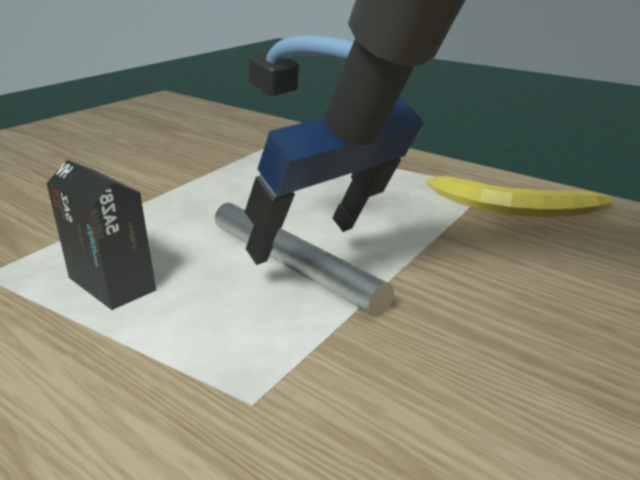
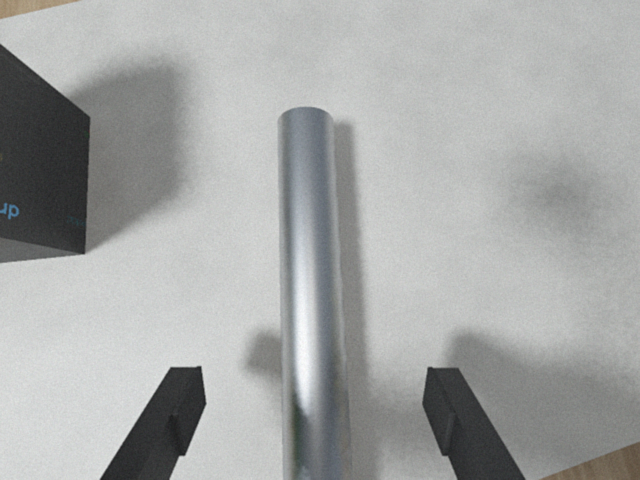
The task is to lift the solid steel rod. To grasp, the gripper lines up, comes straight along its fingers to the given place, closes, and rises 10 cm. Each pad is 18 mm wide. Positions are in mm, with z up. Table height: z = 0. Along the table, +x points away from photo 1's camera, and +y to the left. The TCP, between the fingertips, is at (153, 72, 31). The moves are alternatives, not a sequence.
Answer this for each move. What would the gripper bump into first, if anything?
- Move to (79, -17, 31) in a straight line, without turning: Nothing
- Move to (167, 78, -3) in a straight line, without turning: The table
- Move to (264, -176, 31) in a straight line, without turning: The solid steel rod
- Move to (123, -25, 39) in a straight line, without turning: Nothing
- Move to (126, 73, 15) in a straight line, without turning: Nothing
